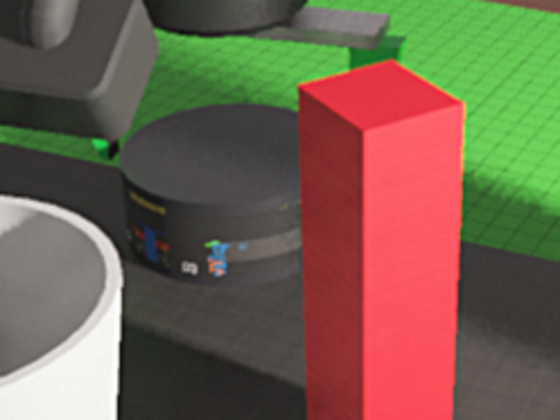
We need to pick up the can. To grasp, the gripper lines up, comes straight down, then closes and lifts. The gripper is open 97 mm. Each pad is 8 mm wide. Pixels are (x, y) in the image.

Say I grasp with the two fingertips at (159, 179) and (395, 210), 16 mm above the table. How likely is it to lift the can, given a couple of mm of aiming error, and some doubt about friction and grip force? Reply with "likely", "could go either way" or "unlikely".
unlikely
